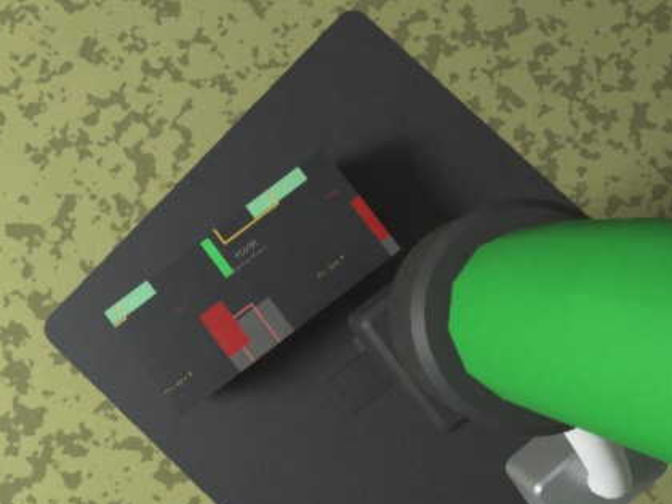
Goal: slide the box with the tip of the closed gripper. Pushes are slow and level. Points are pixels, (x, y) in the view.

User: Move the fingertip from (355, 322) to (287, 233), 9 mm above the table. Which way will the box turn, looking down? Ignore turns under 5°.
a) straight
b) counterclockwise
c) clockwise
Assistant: b
